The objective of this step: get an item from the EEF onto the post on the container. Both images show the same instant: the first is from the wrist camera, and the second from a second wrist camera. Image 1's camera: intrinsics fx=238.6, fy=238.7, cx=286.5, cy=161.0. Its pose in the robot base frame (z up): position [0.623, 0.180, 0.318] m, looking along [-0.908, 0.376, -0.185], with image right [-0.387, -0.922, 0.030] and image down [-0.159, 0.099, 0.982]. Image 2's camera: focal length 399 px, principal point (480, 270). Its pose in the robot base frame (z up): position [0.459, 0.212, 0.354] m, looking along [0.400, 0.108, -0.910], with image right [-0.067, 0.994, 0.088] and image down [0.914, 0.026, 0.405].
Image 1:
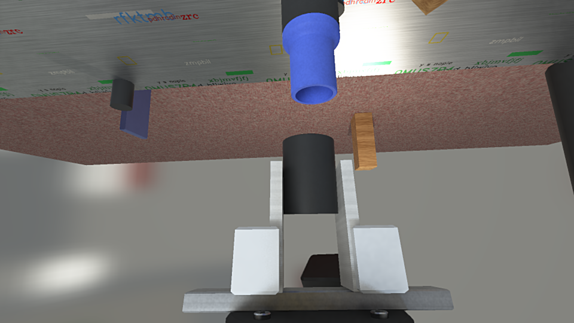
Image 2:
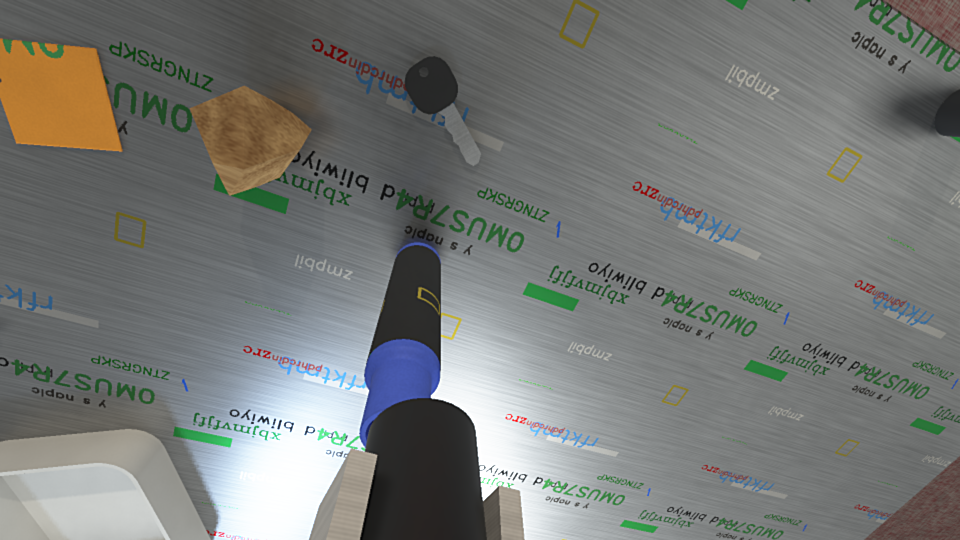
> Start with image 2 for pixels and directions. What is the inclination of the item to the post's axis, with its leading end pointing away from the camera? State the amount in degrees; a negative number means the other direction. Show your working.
If it were straight, the item would be seen about 46° from end-on
It's seen about 49° from end-on
Its tail end leans 49 - 46 = 3° further from the camera, so its leading end points nearer to the camera
Answer: -3

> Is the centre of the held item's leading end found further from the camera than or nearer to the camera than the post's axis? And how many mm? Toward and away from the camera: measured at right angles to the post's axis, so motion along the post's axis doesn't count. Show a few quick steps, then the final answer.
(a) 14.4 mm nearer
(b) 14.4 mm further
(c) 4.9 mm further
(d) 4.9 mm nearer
Image 2: leading end at (423, 437), post at (394, 435)
Image 1: leading end at (308, 141), post at (314, 95)
Let g be the gap along the axis, d the offset away from image 2's camera, and s the offset to the right in image 2
s ≈ 6.5 mm
In image 2 it looks 0.0 mm out along the axis: 0.72 g + 0.69 d - 0.03 s = 0.0
In image 1 it looks 19.4 mm out along the axis: 0.9 g - 0.43 d + 0.08 s = 19.4
Solving: g = 14.1 mm, d = -14.4 mm
Answer: a

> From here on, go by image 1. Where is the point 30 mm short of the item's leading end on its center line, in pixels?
(310, 211)

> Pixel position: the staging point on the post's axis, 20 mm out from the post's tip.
(316, 145)

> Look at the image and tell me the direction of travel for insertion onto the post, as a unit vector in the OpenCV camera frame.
[-0.03, -0.98, 0.19]

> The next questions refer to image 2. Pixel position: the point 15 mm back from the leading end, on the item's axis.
(419, 506)

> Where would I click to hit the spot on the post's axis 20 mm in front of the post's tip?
(384, 510)

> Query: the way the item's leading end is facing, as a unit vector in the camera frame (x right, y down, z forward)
[-0.09, -0.44, 0.89]

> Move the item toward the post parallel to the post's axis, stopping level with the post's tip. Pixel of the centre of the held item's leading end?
(425, 391)

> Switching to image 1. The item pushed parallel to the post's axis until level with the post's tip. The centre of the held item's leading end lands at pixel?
(306, 111)
